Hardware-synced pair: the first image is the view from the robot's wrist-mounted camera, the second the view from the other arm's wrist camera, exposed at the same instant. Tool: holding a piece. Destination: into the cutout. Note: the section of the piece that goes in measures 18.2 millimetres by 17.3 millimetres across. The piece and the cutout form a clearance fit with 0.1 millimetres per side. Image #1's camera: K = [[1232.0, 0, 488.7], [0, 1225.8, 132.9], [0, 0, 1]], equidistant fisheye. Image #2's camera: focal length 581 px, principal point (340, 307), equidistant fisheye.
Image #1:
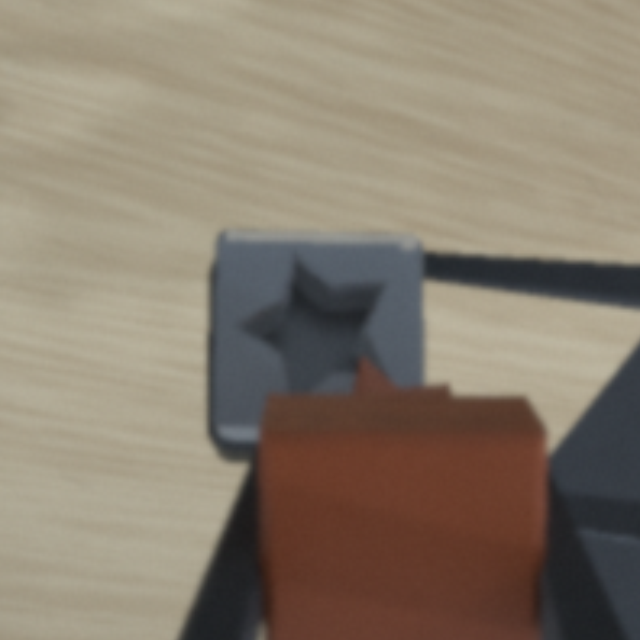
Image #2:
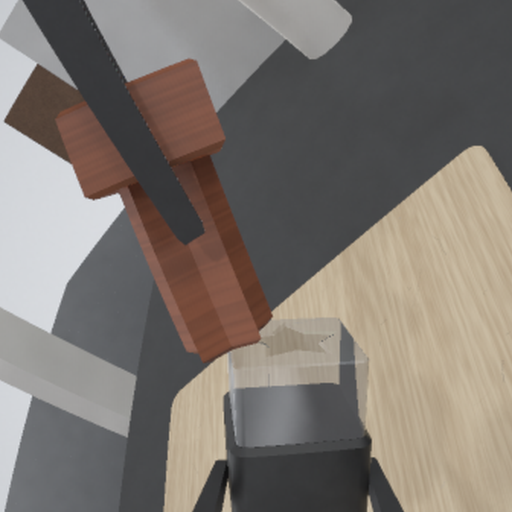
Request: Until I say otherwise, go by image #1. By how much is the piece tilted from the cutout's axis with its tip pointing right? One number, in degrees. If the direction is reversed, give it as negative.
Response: 3.1
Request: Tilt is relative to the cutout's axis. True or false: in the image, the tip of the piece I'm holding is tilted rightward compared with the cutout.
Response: True
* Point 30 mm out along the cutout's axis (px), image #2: (294, 193)
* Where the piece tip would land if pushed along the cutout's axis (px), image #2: (232, 356)
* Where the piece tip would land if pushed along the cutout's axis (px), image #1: (382, 427)
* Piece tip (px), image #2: (232, 342)
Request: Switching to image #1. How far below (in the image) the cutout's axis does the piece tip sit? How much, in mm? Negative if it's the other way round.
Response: 12.5
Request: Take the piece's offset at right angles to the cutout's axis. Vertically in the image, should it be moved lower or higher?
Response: Higher
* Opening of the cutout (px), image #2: (292, 339)
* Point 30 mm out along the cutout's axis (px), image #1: (332, 276)
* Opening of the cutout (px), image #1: (319, 327)
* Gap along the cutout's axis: 2.9 mm
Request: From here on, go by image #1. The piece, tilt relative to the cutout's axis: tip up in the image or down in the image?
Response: Up
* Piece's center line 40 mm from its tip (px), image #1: (398, 532)
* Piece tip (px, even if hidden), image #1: (384, 424)
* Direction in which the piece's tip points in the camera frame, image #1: [-0.11, -0.02, 0.99]
